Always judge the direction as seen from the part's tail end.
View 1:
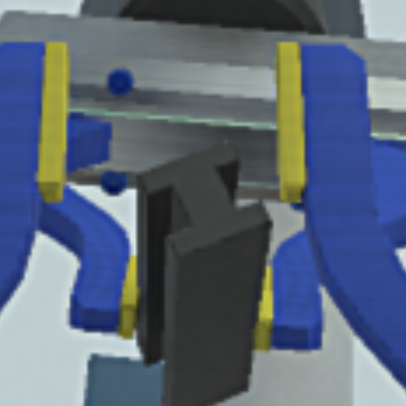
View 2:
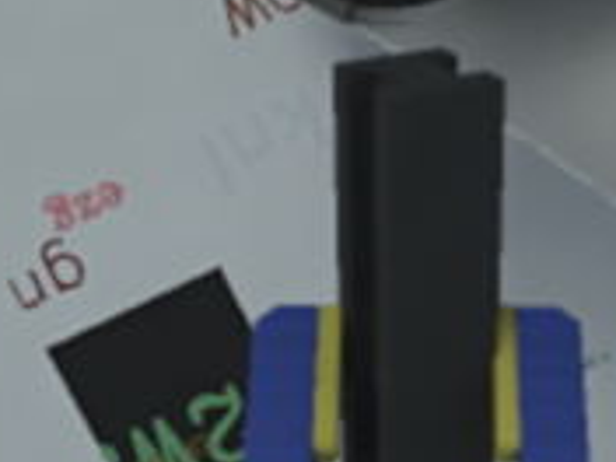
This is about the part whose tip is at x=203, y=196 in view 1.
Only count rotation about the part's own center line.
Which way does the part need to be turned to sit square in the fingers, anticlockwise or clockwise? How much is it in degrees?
anticlockwise, 29°
